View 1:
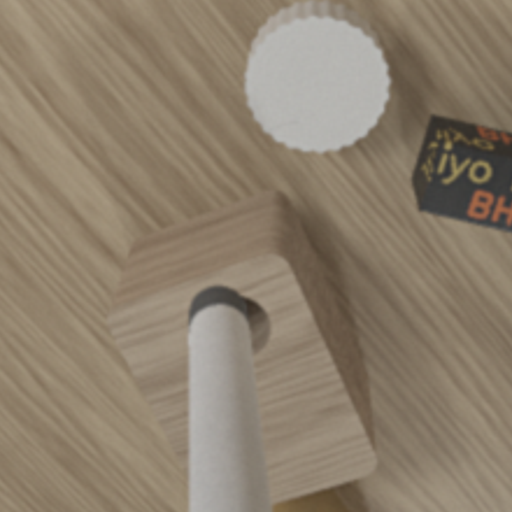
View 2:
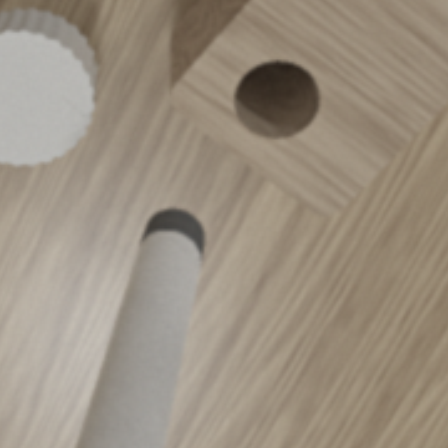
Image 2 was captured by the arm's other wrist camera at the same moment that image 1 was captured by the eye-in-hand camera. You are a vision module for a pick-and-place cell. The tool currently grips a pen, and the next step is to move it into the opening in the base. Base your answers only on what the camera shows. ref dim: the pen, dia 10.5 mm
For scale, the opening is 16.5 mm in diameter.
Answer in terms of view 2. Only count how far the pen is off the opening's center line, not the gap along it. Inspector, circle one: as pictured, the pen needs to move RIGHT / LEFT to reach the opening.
Right
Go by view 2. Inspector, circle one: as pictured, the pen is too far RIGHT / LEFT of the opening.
Left
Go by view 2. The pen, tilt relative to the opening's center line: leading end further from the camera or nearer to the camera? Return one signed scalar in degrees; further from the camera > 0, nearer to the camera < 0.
4
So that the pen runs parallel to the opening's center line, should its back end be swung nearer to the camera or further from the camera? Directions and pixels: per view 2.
further
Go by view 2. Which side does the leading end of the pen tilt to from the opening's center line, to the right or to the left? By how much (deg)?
7° right
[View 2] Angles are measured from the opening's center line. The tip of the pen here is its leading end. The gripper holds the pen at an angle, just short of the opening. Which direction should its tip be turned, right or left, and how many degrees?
Left, 7 degrees
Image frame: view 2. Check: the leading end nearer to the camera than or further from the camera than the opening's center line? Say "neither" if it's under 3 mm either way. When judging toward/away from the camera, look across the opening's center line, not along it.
further
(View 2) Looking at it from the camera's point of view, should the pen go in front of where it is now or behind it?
front
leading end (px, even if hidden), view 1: (217, 309)
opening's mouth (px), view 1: (233, 327)
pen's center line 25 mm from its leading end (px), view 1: (222, 382)
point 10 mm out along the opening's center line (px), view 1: (230, 354)
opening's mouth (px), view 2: (277, 100)
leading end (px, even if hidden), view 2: (175, 233)
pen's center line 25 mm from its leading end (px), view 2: (154, 316)
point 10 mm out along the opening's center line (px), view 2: (282, 123)
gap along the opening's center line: 28.9 mm
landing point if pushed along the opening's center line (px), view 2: (174, 153)
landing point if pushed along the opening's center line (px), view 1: (228, 234)
